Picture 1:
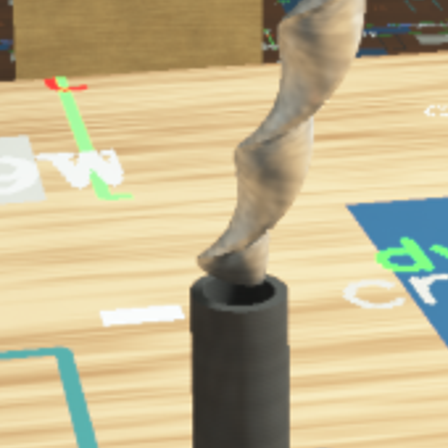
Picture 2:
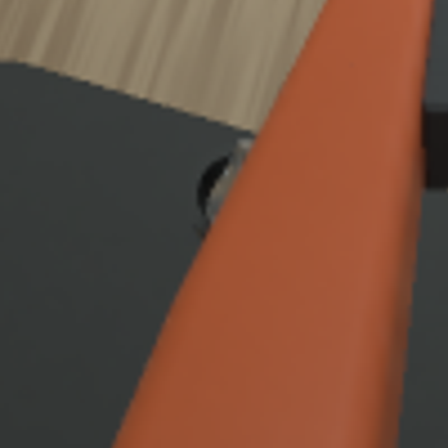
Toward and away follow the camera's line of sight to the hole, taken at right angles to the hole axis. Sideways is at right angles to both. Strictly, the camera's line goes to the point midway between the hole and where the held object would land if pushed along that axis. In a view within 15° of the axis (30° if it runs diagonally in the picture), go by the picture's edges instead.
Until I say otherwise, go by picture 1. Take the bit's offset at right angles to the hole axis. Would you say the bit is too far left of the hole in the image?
Yes

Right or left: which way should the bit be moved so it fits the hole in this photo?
right

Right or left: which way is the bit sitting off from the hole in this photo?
left

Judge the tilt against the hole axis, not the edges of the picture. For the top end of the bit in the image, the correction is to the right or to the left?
left

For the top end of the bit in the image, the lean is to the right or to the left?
right

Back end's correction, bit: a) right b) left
b

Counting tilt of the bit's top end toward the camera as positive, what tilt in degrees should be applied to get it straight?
-31°

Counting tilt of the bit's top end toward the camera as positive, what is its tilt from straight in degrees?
31°
